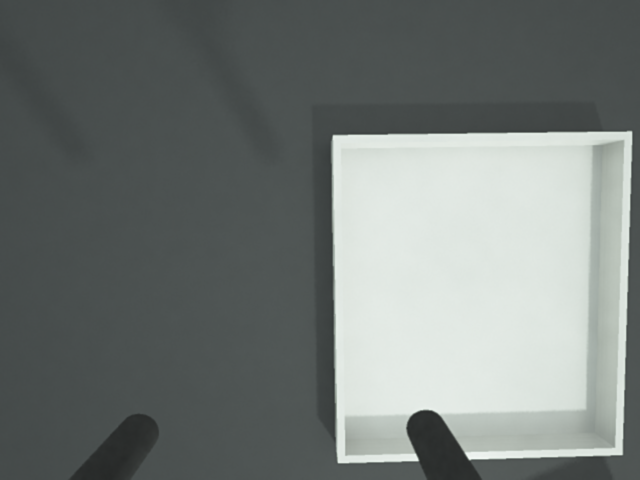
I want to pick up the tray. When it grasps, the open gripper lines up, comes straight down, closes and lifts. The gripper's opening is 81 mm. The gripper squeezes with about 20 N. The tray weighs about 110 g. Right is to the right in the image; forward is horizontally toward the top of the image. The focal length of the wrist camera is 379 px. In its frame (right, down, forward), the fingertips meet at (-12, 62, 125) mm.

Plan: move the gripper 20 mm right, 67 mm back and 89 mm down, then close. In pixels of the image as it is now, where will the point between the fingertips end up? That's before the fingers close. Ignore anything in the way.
(331, 455)

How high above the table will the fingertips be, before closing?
8 mm

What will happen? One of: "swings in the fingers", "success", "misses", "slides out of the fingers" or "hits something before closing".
hits something before closing

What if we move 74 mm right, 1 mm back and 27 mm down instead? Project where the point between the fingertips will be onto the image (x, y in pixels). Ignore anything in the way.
(471, 393)

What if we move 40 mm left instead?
(160, 430)
